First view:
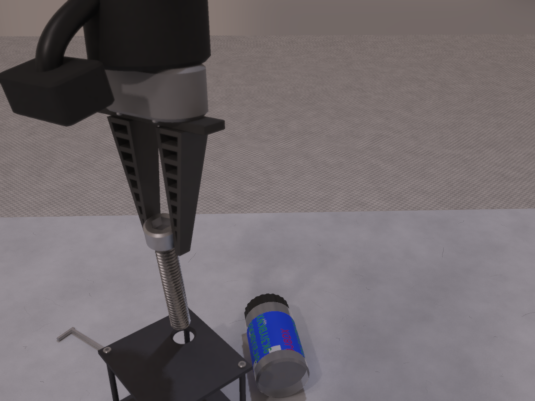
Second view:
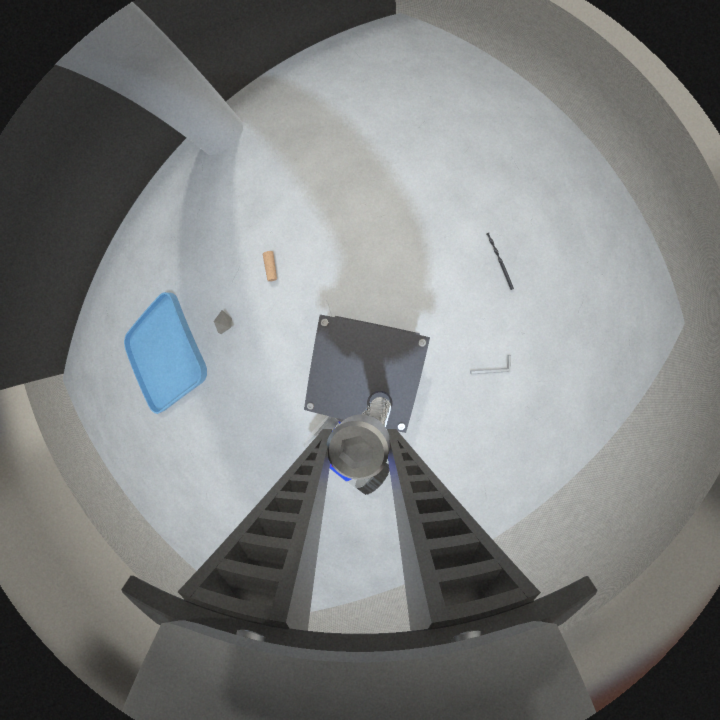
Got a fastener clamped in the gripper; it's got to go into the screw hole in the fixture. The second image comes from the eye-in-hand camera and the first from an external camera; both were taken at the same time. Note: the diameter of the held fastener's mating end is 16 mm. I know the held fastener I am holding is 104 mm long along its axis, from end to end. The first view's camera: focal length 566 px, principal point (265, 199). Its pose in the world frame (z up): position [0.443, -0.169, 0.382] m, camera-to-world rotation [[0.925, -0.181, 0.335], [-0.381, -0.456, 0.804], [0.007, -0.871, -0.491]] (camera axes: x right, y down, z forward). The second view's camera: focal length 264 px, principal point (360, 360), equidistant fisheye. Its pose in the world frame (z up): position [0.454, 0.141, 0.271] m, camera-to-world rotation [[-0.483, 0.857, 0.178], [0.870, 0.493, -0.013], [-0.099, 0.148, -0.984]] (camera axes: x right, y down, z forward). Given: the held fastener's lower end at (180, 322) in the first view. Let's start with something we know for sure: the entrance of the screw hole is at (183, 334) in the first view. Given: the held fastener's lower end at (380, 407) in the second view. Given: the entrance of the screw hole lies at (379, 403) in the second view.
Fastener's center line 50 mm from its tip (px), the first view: (172, 278)
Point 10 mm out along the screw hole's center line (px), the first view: (182, 325)
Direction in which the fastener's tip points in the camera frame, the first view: [0.03, 0.78, 0.62]
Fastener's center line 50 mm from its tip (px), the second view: (372, 421)
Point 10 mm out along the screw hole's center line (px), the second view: (379, 407)
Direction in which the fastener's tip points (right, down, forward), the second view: [0.17, 0.00, 0.99]
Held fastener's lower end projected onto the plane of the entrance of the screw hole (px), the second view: (381, 402)
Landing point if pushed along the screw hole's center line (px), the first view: (181, 334)

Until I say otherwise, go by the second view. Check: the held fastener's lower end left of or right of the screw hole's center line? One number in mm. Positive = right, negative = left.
1

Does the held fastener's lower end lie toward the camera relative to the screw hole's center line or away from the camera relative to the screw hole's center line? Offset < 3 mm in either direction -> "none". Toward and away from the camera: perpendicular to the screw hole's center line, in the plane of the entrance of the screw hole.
none

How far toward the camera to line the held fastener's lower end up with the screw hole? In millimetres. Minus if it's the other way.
-1

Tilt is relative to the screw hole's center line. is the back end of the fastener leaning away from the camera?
no

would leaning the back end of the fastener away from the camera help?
yes

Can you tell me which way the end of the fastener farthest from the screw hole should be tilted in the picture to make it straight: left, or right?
Right

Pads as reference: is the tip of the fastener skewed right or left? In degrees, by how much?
Right, 10°

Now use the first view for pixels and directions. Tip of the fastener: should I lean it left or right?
Left.

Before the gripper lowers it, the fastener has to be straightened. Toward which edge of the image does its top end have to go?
Right
